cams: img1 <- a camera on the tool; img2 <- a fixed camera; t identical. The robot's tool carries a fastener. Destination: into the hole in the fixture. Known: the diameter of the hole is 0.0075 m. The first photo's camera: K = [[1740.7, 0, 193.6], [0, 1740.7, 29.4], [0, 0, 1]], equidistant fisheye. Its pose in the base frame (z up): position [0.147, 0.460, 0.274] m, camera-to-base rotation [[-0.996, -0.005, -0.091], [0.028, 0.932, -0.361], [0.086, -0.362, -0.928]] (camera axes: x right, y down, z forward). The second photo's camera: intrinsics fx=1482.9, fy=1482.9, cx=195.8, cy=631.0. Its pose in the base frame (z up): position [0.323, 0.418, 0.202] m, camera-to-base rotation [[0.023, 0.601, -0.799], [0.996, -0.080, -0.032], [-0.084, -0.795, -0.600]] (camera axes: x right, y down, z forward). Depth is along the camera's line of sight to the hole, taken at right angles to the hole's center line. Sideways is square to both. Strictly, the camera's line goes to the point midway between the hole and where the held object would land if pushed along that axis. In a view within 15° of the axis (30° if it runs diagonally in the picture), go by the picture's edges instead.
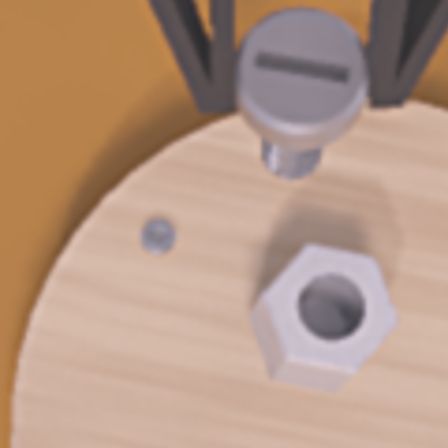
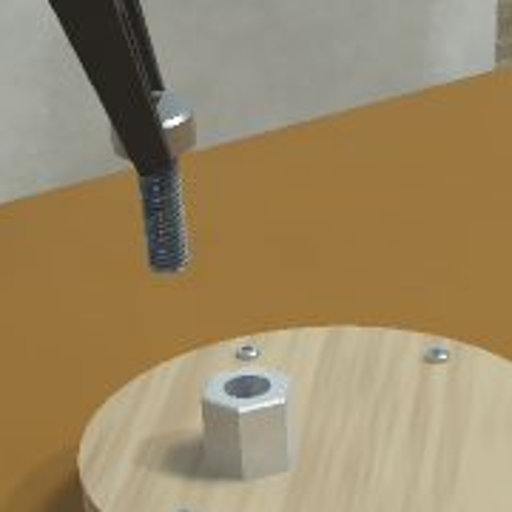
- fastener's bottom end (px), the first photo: (291, 152)
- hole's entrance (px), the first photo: (331, 307)
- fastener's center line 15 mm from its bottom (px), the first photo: (298, 99)
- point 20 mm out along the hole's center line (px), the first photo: (365, 263)
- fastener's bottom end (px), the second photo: (168, 264)
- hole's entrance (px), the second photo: (246, 386)
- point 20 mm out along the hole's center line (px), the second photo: (238, 265)
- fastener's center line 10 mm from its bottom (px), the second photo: (161, 199)
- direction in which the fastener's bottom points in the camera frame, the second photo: [0.09, 0.73, 0.68]
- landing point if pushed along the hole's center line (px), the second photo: (183, 414)
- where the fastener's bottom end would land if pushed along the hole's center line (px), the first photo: (260, 218)
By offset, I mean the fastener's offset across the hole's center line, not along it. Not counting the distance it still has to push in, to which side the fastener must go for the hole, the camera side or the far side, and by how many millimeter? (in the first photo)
To the camera side, 4.4 mm.
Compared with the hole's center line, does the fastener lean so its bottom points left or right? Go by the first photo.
right
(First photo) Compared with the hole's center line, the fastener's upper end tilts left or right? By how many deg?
5° left
